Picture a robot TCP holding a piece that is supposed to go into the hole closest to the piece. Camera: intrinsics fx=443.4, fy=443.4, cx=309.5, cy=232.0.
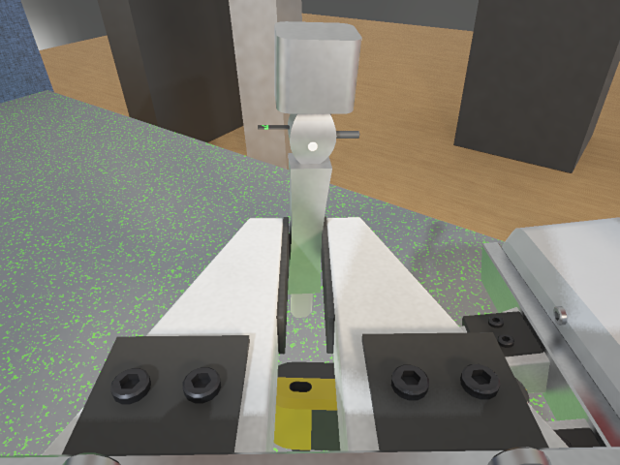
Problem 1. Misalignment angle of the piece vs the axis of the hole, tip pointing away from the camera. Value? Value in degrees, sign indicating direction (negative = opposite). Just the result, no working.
11
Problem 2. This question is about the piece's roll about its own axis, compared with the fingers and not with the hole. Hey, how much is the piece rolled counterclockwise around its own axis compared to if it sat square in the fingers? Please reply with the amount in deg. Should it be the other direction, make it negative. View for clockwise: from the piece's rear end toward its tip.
5
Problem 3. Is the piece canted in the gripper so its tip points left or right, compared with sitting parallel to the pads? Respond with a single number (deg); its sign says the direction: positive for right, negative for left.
-3
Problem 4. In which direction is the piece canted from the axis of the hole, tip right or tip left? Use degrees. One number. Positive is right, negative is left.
-3
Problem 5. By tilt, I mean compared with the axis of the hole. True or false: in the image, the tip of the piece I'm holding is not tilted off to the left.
False
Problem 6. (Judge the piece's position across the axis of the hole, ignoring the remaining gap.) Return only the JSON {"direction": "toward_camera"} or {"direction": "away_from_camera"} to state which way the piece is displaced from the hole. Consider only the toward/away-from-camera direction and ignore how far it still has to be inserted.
{"direction": "away_from_camera"}
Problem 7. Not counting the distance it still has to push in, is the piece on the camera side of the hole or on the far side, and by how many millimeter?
On the far side, 3 mm.
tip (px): [300, 314]
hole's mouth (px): [300, 386]
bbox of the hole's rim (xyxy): [289, 381, 311, 392]
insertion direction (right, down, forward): [0.00, 0.88, 0.47]
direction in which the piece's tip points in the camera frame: [-0.05, 0.78, 0.62]
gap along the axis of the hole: 19 mm
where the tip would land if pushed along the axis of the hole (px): [301, 376]
